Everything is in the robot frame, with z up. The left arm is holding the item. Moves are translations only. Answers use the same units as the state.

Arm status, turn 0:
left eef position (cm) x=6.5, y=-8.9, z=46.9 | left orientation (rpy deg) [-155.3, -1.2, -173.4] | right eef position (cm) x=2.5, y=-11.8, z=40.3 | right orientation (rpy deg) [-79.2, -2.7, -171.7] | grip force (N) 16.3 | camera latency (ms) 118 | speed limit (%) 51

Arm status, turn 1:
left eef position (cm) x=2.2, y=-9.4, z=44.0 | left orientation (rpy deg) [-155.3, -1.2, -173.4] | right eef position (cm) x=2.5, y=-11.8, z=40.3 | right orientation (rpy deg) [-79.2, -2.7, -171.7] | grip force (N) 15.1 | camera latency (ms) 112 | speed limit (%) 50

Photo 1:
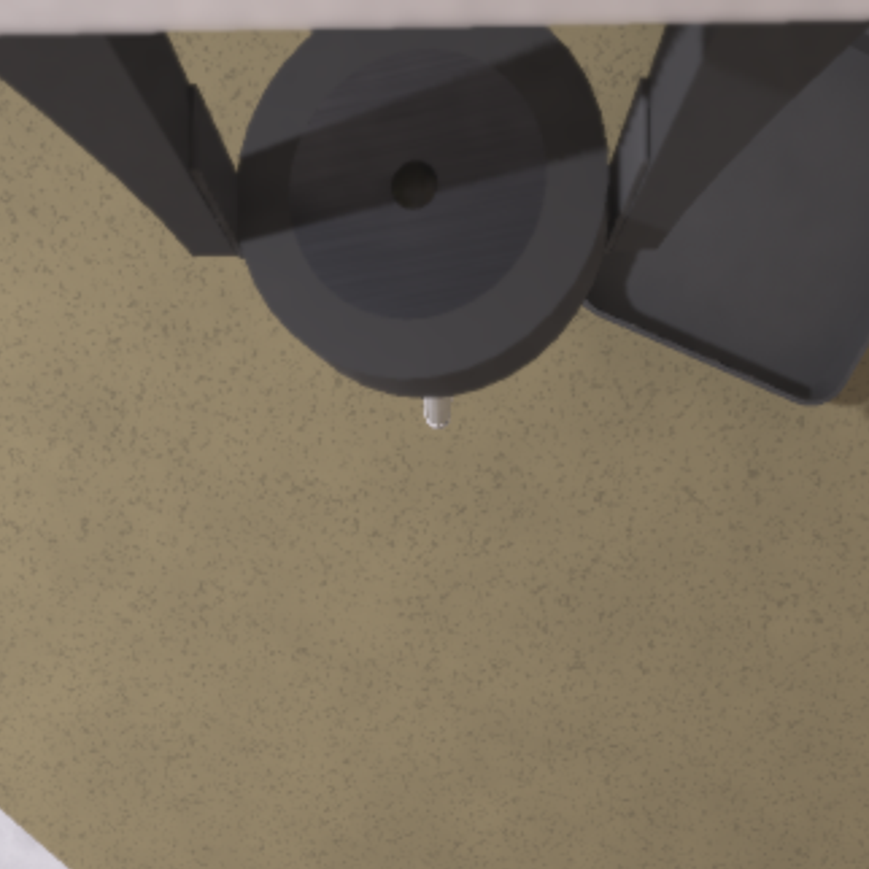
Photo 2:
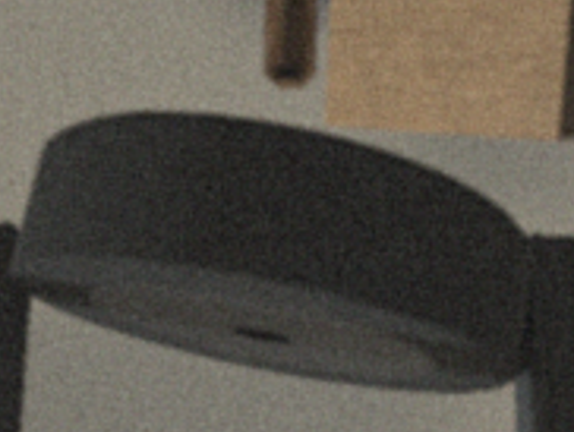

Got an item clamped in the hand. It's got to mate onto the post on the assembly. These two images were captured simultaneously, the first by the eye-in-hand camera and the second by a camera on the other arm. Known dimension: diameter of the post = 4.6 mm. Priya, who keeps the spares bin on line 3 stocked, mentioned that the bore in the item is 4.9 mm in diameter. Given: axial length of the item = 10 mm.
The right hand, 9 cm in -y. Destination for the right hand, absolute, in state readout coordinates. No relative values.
x=2.5, y=-20.8, z=40.3
